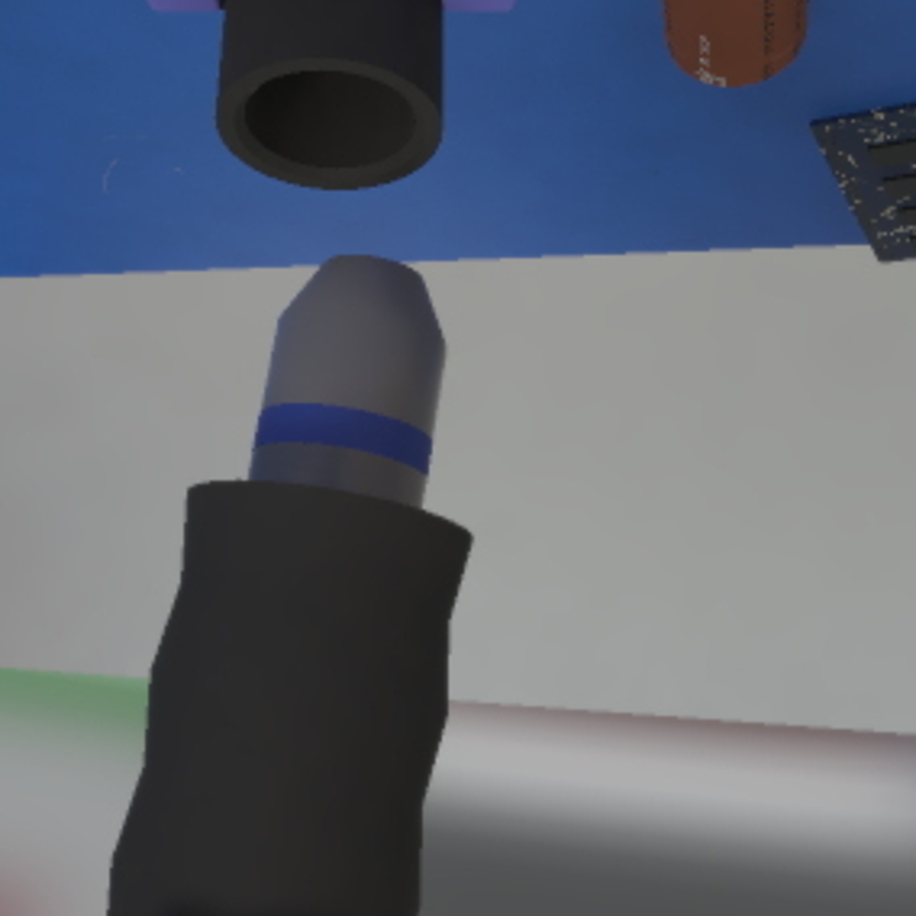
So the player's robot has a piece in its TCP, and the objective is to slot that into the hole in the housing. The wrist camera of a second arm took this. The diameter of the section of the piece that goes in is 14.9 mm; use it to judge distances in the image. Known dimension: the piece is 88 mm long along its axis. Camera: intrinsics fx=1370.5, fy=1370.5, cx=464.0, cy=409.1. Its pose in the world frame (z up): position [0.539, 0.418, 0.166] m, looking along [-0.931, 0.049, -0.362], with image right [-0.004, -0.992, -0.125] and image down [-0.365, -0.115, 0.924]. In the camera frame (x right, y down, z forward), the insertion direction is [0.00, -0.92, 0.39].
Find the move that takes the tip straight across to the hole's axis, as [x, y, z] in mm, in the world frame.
[2.8, 4.1, 0.4]
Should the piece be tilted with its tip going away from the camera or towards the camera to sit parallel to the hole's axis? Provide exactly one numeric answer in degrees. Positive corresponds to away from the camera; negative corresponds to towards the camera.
+8
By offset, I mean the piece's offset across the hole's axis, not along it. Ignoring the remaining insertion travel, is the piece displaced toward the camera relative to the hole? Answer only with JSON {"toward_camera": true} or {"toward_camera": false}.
{"toward_camera": false}
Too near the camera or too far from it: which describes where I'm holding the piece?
Too far from it.
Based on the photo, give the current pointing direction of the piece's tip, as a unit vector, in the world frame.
[0.09, -0.02, -1.00]
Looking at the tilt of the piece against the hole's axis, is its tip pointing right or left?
right
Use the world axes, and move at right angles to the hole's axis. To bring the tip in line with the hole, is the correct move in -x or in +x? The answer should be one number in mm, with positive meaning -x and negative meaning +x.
-3
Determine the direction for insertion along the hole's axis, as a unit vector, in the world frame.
[-0.03, 0.13, -0.99]
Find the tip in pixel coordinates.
(373, 275)
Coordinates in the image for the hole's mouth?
(329, 129)
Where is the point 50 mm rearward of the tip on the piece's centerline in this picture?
(270, 865)
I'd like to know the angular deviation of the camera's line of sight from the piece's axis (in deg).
69°
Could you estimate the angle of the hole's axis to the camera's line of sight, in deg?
55°
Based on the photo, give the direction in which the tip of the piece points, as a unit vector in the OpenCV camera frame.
[0.14, -0.95, 0.27]
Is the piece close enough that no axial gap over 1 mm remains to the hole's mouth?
no
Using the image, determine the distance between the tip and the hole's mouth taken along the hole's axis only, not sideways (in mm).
13 mm
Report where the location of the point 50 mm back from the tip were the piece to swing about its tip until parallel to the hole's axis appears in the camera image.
(355, 871)
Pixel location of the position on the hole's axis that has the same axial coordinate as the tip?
(323, 259)
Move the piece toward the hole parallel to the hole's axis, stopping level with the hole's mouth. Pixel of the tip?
(377, 146)
